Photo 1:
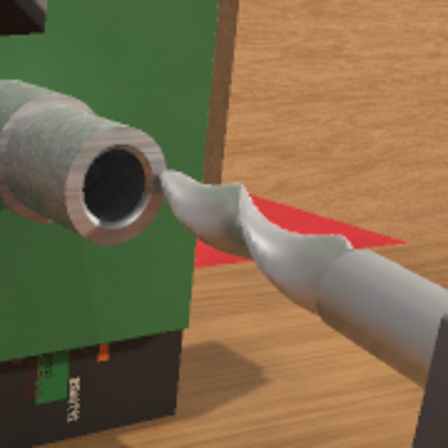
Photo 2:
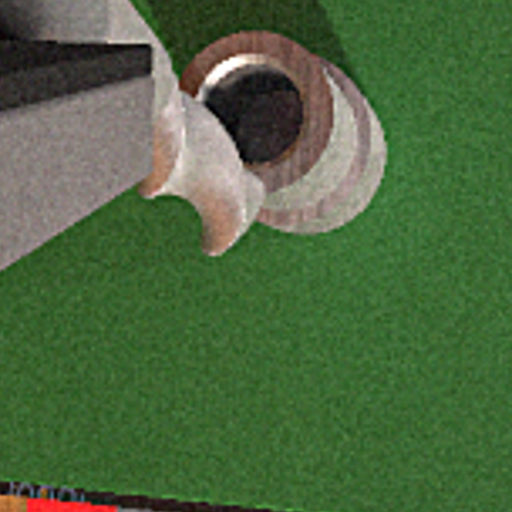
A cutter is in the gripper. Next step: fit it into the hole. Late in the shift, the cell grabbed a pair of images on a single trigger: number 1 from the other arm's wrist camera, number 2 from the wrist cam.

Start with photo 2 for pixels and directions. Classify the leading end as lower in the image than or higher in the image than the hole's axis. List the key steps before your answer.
Leading end at [232, 215], hole at [252, 112]
Gap along the axis ≈ 1.4 mm
Pushed straight in, it lands at [234, 216]
Its miss has a component of 104.1 px down in the image
Scale that way ≈ 8.05 px/mm
Offset = 104.1 / 8.05 = 12.9 mm
=> Lower

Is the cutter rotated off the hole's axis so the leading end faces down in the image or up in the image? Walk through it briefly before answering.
Leading end at [232, 215]
50 mm back along its center line: [116, 87]
If it were straight, that would be at [120, 173]
The difference has a component of 87.1 px up in the image
At about 10.98 px/mm, that's 87.1 / 10.98 = 7.9 mm
Its back end leans asin(7.9 / 50) = 9° that way, so its leading end points down in the image
=> Down
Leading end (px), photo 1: [183, 190]
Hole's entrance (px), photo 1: [117, 187]
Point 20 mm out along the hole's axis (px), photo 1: [185, 215]
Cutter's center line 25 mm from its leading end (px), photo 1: [253, 232]
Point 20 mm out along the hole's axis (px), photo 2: [218, 86]
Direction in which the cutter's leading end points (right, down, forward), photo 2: [0.22, 0.38, 0.90]
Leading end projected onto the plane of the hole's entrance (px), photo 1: [178, 188]

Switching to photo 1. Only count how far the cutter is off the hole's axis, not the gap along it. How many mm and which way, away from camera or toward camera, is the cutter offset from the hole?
12.6 mm away from the camera.
